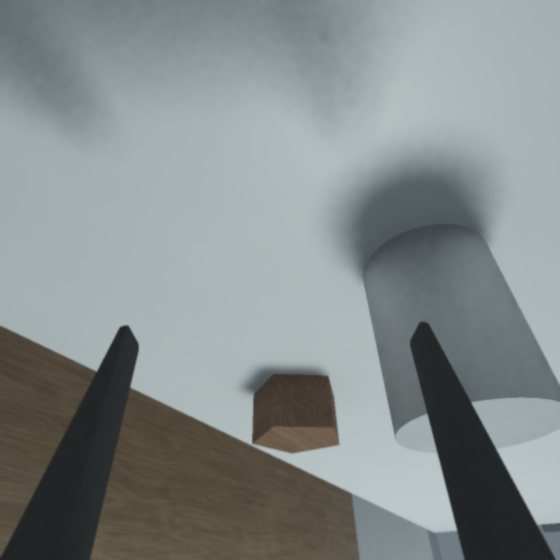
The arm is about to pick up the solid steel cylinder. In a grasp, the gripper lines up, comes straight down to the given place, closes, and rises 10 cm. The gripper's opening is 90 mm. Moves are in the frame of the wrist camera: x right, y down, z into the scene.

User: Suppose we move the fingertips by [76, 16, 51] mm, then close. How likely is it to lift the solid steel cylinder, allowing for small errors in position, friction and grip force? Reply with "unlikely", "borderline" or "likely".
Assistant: borderline

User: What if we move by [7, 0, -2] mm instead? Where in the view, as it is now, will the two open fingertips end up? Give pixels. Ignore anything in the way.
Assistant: [153, 336] and [439, 332]

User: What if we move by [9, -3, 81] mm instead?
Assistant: [209, 307] and [377, 305]

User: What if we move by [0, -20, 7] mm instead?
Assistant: [141, 273] and [407, 270]
